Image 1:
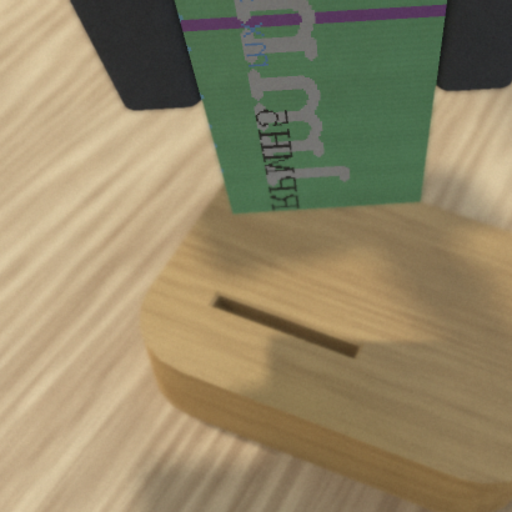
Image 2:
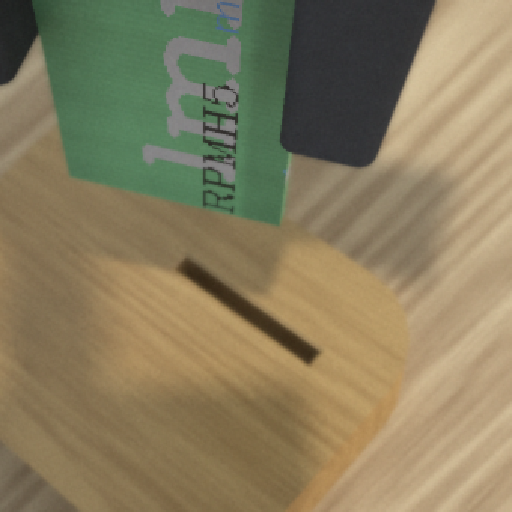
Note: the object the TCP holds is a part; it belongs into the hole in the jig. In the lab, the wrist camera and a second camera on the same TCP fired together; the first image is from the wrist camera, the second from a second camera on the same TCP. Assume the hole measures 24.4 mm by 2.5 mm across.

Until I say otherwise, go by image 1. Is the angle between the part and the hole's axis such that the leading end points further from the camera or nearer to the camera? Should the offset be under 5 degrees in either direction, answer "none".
Further
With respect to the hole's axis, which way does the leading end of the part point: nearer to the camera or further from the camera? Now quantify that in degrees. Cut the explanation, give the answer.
8 degrees further
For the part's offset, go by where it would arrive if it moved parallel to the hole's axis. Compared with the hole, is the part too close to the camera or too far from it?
Too far
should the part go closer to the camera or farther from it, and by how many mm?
closer to the camera, 1.3 mm
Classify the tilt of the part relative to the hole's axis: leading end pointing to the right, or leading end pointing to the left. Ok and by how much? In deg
6 degrees right
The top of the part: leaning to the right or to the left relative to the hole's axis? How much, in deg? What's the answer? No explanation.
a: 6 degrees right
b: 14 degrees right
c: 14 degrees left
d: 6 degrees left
d
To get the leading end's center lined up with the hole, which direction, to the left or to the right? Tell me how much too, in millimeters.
5.0 mm left
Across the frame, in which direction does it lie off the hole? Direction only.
right
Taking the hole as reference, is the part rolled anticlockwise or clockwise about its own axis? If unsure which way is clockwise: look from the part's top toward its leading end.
Anticlockwise
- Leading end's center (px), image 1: [326, 202]
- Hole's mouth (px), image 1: [285, 324]
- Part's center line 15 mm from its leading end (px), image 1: [320, 114]
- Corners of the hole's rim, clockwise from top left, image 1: [219, 293], [360, 344], [354, 356], [212, 304]
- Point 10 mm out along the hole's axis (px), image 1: [286, 284]
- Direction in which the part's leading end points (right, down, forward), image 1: [0.01, 0.40, 0.91]
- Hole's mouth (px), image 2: [244, 307]
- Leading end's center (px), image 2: [175, 195]
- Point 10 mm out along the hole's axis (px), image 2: [237, 269]
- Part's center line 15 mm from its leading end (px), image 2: [170, 84]
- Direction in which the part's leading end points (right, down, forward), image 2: [0.01, 0.40, 0.91]
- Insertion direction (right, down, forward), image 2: [0.15, 0.32, 0.94]
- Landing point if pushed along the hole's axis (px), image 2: [208, 306]
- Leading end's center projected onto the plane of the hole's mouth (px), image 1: [317, 319]
